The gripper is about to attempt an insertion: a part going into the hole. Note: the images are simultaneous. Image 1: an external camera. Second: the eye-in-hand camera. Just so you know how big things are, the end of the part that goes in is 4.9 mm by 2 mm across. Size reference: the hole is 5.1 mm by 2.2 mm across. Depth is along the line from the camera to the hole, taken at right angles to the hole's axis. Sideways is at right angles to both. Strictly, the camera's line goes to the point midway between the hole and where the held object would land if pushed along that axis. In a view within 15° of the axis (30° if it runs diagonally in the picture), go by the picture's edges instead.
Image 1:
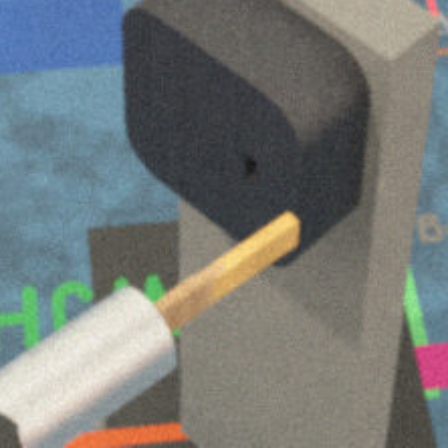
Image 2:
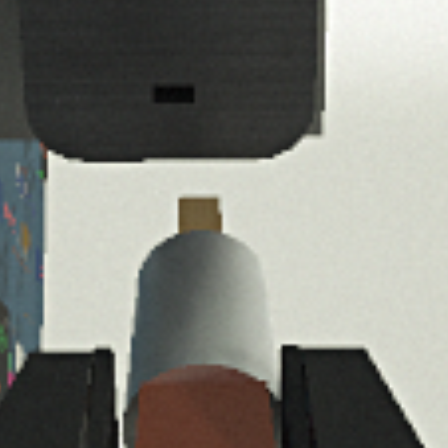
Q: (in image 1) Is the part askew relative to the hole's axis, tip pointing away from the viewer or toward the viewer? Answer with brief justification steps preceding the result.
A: If it were straight, the part would be seen about 62° from end-on
It's seen about 65° from end-on
Its back end leans 65 - 62 = 3° away from the viewer, so its tip points toward the viewer
Answer: Toward

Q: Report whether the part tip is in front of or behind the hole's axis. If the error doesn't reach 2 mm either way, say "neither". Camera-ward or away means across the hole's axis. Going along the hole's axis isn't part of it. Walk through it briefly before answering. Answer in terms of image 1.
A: Image 1: tip at [293, 227], hole at [250, 169]
Image 2: tip at [199, 204], hole at [173, 94]
Let g be the gap along the axis, d the offset away from image 1's camera, and s the offset downward in image 1
s ≈ 9.6 mm
In image 1 it looks 0.4 mm out along the axis: 0.88 g + 0.47 d - 0.01 s = 0.4
In image 2 it looks 3.5 mm across the axis (right is positive): -0.91 d - 0.42 s = 3.5
Solving: g = 5.0 mm, d = -8.3 mm
Answer: In front

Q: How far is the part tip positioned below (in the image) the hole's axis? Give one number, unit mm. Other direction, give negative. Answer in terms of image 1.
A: 9.6

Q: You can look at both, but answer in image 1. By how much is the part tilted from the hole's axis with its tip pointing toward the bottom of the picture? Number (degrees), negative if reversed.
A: 5

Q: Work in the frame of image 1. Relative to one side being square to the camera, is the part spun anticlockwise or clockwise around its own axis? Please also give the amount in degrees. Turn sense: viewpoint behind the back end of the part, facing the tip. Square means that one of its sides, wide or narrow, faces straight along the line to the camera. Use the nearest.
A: 29 deg anticlockwise
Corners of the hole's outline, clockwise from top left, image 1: [245, 153], [257, 162], [256, 185], [244, 177]
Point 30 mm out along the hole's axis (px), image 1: [91, 299]
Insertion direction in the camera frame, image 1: [0.69, -0.50, 0.52]
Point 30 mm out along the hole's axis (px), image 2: [170, 198]
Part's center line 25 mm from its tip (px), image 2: [201, 285]
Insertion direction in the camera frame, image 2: [0.00, -0.34, 0.94]
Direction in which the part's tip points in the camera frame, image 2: [0.00, -0.25, 0.97]
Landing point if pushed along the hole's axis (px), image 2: [199, 187]
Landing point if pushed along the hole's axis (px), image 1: [319, 206]
